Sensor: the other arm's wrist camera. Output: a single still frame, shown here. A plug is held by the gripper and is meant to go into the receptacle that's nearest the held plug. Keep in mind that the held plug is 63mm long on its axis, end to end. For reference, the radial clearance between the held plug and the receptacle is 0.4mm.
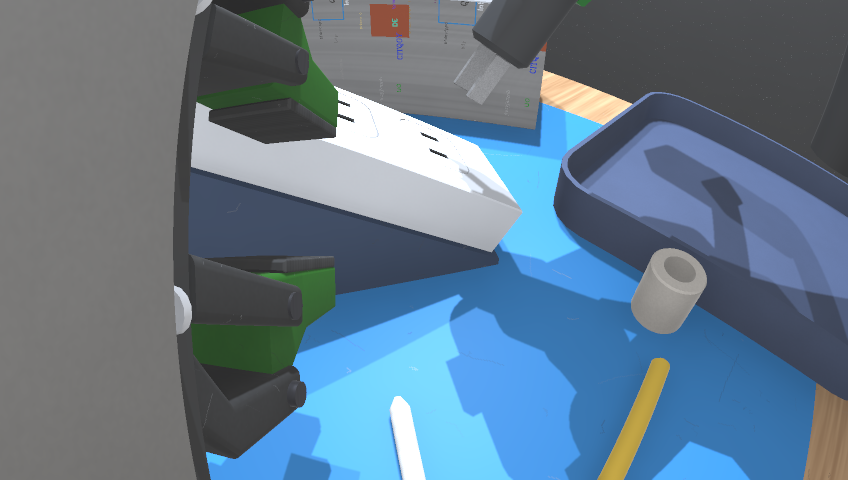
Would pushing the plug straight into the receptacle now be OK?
No. Swing the plug's back end 2 deg left and 3 deg to the near side, pivoting on its tip. Move the plug 4.4 mm to the far side. Then slide it straight in.

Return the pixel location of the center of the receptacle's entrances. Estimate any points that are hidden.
(433, 144)

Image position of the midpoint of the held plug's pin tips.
(466, 93)

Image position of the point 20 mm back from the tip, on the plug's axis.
(499, 46)

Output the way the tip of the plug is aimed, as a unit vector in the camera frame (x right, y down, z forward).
[-0.54, 0.72, 0.44]

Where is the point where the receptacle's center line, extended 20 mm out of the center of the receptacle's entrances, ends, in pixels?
(462, 100)

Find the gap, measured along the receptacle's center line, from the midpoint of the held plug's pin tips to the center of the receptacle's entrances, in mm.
23.7

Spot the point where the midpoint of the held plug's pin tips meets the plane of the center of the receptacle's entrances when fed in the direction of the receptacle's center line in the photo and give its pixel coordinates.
(432, 148)

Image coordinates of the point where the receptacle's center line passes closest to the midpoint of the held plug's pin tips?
(467, 91)
